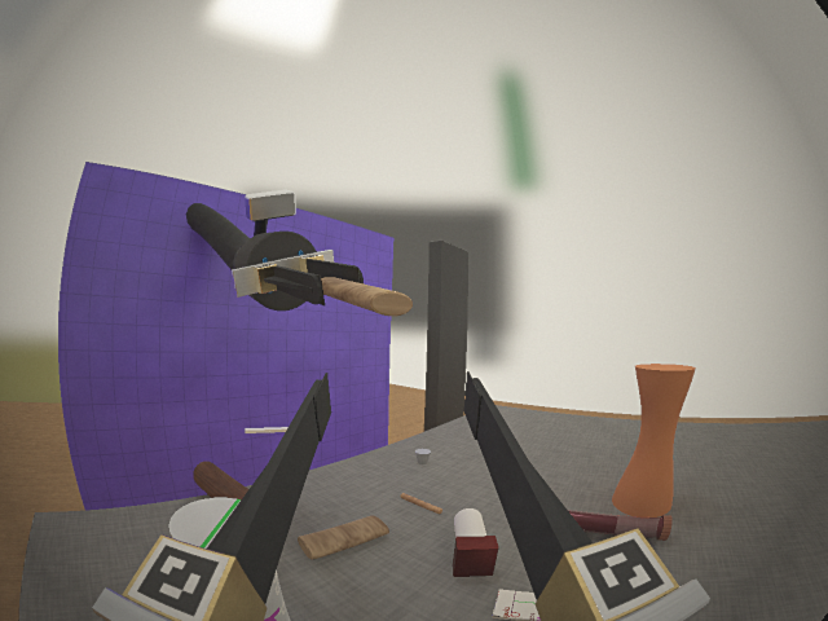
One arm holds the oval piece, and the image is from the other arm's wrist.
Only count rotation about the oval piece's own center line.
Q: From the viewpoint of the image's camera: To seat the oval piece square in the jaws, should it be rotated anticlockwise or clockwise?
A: Anticlockwise
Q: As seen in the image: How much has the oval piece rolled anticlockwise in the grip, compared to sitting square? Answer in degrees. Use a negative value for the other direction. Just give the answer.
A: -17.9
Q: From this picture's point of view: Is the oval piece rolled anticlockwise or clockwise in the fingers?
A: Clockwise
